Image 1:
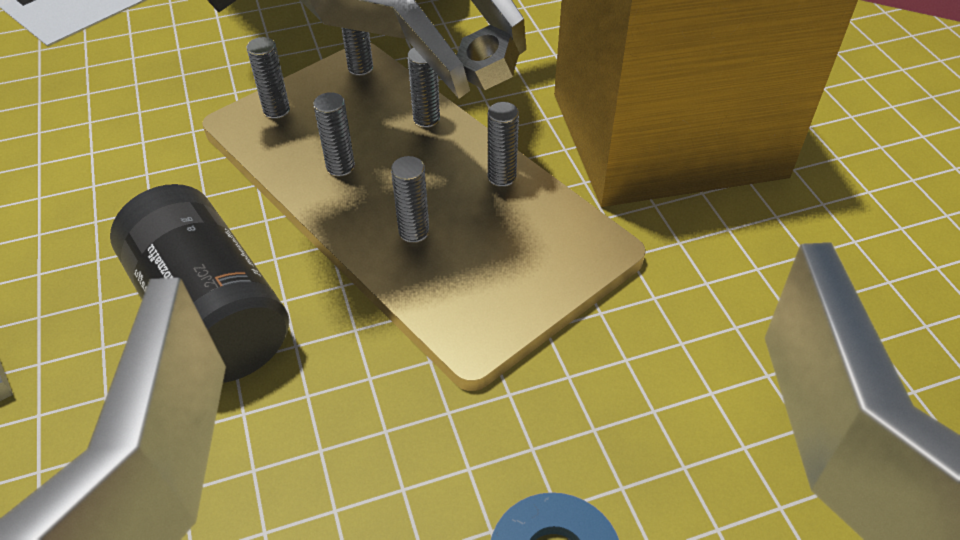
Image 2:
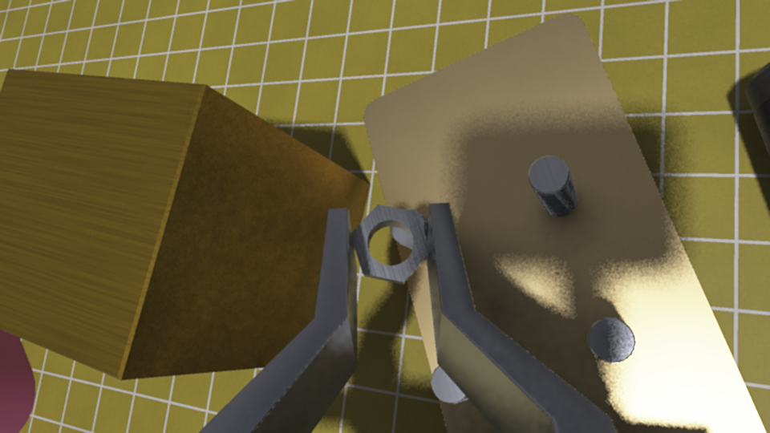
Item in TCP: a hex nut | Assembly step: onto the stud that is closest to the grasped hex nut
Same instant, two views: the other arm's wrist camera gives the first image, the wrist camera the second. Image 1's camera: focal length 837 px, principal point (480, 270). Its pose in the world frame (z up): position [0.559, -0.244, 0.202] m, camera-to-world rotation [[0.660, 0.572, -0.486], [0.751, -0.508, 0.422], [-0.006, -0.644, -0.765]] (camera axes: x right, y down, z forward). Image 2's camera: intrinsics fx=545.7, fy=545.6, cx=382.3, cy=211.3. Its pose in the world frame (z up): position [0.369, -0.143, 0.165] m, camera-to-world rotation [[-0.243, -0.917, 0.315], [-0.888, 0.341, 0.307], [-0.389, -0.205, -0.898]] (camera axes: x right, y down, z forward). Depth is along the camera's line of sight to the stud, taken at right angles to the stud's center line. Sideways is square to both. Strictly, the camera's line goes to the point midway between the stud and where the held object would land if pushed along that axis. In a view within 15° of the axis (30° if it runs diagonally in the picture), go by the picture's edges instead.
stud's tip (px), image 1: (503, 111)
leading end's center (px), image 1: (492, 67)
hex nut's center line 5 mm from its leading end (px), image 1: (486, 55)
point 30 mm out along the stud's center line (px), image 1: (504, 27)
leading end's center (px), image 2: (390, 247)
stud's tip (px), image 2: (406, 226)
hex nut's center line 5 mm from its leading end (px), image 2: (390, 244)
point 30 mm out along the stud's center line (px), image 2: (357, 200)
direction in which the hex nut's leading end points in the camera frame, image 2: [0.02, 0.20, 0.98]
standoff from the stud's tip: 11.7 mm
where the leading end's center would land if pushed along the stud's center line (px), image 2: (407, 254)
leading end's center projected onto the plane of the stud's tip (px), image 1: (492, 98)

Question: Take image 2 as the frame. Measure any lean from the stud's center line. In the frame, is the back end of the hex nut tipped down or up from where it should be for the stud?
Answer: up

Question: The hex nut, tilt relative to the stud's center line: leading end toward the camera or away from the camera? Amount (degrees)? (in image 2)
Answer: away, 20.2°

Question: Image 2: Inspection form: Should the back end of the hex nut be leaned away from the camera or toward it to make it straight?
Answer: The back end should be leaned 20.2° away from the camera.

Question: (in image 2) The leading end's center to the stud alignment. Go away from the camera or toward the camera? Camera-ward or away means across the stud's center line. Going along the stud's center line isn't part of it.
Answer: away

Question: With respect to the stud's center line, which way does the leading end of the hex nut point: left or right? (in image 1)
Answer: right

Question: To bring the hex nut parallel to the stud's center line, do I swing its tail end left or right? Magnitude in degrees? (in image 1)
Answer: right, 19.9°

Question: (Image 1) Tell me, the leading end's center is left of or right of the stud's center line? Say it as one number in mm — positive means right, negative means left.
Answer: -3.6

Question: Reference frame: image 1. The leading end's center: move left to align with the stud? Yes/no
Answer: no

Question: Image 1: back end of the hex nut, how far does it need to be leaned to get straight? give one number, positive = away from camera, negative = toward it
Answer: +8.8°
